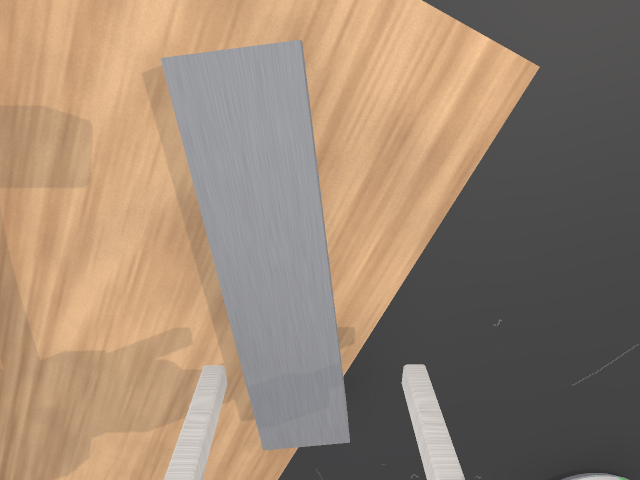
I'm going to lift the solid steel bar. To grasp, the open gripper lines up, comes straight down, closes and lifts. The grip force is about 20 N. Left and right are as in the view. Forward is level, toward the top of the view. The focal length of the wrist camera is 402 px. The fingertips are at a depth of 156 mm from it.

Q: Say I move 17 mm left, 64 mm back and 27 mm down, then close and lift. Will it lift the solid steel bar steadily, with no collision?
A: No

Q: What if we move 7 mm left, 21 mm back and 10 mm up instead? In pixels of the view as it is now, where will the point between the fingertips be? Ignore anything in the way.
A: (296, 433)

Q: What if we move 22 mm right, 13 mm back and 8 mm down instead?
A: (367, 384)
